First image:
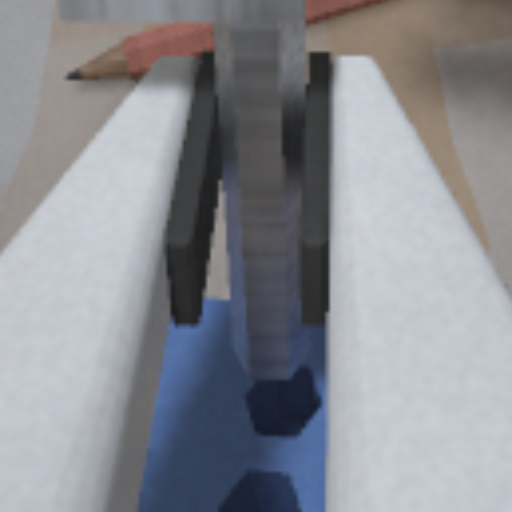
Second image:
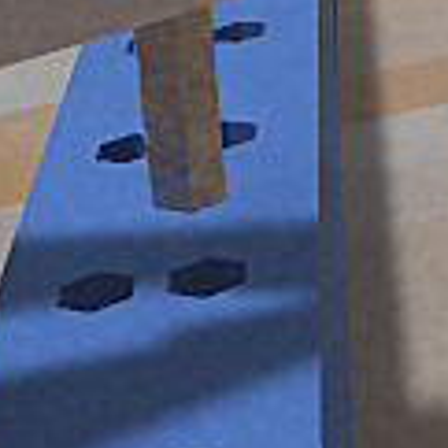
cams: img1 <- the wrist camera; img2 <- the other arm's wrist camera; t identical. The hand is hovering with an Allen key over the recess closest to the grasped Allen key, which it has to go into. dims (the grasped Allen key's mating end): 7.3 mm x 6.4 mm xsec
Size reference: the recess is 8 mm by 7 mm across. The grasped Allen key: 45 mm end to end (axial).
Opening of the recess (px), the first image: [283, 399]
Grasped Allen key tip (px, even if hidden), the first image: [272, 351]
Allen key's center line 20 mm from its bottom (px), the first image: [265, 190]
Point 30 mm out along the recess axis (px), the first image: [237, 188]
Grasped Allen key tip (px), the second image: [188, 195]
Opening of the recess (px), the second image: [206, 277]
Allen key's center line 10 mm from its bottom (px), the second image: [178, 91]
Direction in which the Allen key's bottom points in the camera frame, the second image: [-0.02, 0.90, 0.44]
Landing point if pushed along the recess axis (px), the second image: [205, 277]
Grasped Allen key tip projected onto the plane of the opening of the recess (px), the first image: [282, 401]

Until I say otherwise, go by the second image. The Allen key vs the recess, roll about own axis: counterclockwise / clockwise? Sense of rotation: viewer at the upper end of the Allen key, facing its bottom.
Counterclockwise

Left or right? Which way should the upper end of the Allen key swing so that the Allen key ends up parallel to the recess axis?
Left

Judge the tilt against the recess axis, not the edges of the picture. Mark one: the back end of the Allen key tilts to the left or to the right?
right

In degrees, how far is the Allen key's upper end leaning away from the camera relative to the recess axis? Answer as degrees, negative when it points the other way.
-6

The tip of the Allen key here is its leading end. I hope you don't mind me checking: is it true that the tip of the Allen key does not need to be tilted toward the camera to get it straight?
No
